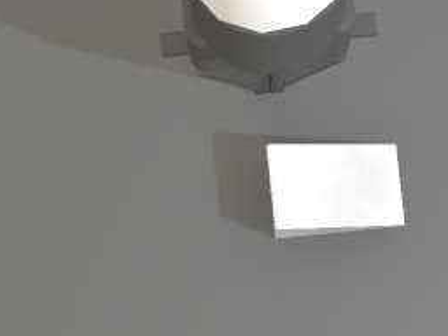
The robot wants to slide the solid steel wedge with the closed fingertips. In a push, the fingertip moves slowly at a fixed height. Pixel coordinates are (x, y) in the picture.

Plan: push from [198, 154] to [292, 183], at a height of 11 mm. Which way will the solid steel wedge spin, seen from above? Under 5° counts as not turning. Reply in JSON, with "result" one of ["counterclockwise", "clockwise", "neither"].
{"result": "neither"}
